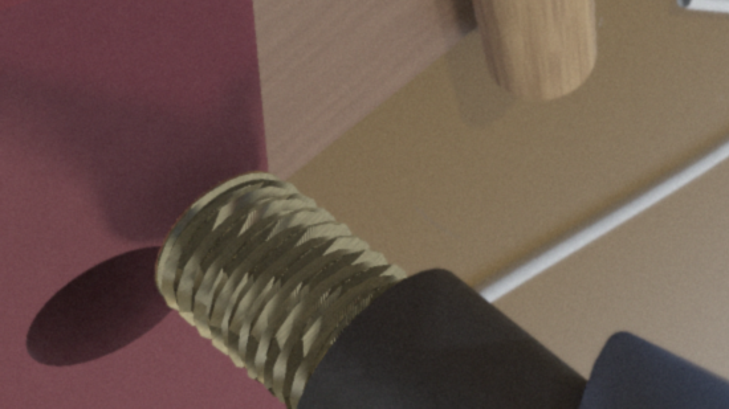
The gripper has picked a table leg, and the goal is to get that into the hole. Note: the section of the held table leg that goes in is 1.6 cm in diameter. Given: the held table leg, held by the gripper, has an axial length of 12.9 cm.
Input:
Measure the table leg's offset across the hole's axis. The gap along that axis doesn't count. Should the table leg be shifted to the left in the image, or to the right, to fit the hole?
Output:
It should be shifted to the left.
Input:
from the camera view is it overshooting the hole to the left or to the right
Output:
to the right
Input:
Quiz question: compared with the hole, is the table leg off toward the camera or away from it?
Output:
Toward it
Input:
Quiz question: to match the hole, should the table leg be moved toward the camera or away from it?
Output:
Away from it
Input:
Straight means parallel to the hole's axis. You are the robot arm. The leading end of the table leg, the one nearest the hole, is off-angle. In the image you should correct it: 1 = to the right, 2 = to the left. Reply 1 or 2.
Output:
1
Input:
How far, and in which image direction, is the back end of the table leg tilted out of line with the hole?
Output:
10° to the right
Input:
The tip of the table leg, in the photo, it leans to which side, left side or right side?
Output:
left
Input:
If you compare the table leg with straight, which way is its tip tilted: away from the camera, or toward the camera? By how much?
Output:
Away from the camera, 6 degrees
